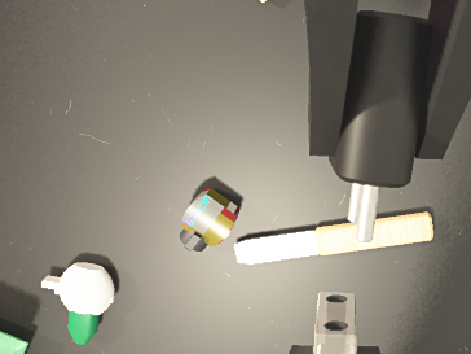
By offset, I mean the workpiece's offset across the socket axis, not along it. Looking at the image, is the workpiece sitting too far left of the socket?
No

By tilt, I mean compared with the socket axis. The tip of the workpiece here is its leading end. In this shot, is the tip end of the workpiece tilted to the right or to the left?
It's tilted to the left.
